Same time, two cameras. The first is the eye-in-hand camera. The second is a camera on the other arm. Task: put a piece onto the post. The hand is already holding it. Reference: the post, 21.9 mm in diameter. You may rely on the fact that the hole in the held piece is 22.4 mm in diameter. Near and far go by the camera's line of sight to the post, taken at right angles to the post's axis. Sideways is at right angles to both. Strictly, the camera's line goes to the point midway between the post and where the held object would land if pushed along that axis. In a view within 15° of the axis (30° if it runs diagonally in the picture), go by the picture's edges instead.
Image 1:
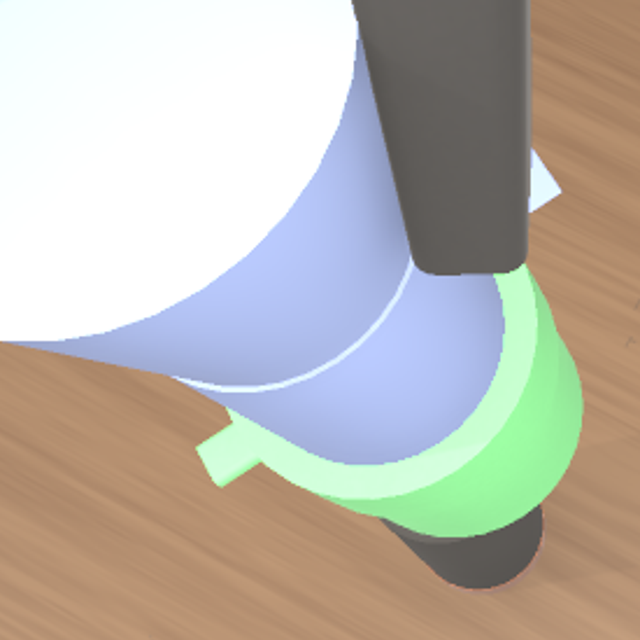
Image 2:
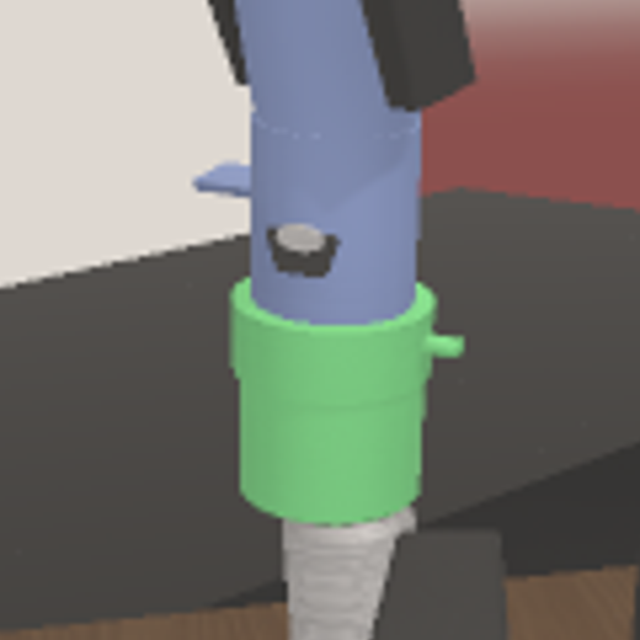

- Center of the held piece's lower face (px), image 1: (460, 412)
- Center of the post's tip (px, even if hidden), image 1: (411, 410)
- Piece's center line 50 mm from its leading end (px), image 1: (309, 275)
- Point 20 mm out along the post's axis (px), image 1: (385, 365)
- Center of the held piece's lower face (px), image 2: (329, 485)
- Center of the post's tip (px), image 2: (347, 508)
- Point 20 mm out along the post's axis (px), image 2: (339, 390)
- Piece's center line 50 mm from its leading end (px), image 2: (335, 187)
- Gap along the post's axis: 2.3 mm
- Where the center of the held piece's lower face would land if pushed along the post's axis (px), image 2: (330, 498)
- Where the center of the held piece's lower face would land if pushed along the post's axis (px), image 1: (462, 417)

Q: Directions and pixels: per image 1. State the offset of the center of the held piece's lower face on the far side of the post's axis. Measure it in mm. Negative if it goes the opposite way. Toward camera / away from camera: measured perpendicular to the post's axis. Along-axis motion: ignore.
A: -3.7

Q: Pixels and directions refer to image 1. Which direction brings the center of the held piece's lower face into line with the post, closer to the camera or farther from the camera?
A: Farther

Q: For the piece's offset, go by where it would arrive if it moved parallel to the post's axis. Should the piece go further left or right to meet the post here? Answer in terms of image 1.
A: left

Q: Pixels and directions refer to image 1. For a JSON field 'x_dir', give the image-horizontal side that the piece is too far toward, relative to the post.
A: right

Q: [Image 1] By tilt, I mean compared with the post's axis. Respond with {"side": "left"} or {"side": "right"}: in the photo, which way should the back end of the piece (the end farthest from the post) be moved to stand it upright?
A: {"side": "right"}

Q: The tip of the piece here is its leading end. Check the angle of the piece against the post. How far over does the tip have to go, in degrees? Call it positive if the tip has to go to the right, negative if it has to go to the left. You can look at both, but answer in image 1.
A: -7.5°

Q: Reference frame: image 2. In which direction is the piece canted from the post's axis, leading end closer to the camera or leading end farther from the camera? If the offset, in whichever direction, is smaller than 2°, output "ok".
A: Farther

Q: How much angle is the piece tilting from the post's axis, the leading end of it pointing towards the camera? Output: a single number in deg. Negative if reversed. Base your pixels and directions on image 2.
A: -7.0
